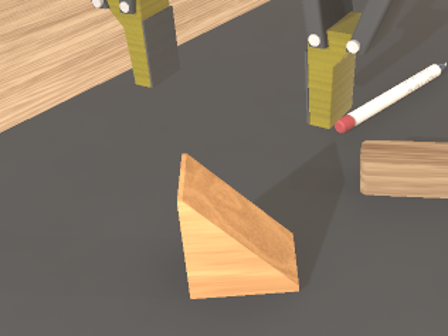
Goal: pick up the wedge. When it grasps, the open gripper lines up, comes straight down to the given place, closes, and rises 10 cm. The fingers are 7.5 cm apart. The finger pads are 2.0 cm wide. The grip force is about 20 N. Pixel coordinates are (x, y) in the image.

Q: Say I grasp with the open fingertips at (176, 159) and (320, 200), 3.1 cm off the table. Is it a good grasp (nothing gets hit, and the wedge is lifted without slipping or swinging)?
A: No.
